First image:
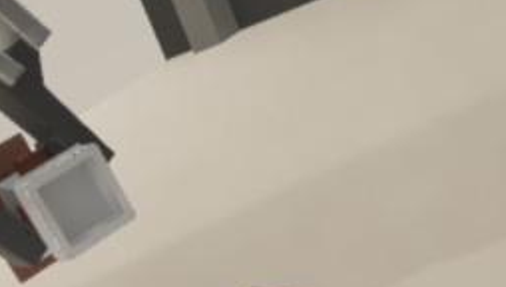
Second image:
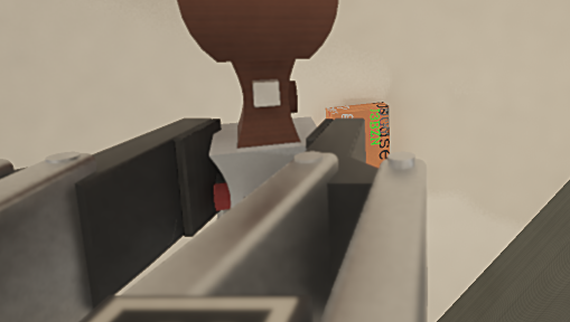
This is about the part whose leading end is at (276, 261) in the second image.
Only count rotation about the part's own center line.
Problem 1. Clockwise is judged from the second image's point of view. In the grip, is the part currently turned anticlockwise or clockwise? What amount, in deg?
anticlockwise, 22°
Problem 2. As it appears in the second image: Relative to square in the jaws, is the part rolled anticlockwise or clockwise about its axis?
anticlockwise
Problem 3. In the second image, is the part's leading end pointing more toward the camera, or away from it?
away
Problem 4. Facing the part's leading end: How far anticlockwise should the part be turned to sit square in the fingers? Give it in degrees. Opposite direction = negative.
22
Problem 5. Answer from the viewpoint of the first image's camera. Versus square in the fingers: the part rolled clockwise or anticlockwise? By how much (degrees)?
clockwise, 22°
